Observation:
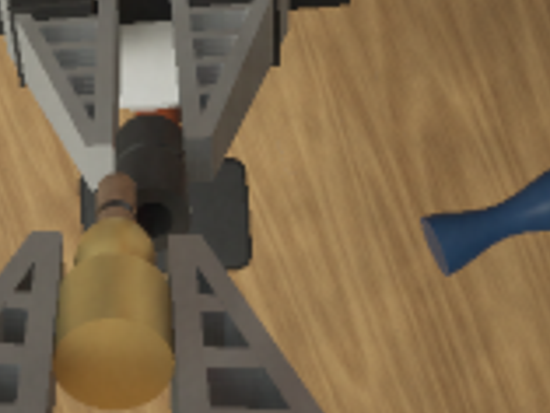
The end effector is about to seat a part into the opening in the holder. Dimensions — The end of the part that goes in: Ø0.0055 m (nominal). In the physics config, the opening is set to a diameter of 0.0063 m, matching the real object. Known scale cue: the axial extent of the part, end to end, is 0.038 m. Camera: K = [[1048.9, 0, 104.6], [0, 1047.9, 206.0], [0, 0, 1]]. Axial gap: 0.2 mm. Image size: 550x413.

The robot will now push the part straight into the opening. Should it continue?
Not yet. Move the part 5.1 mm right and 5.7 mm farther from the camera. Then push it straight in.

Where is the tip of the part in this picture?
(116, 188)

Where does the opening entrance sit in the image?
(152, 220)

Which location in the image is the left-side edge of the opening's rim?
(130, 220)

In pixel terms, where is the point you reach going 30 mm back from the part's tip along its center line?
(114, 319)

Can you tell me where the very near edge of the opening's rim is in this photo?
(152, 202)

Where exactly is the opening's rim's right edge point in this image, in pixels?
(173, 220)

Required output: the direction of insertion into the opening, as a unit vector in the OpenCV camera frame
[0.02, -0.54, 0.84]

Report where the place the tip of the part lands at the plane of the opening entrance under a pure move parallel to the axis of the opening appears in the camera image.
(116, 187)

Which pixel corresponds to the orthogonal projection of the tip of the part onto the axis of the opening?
(152, 220)
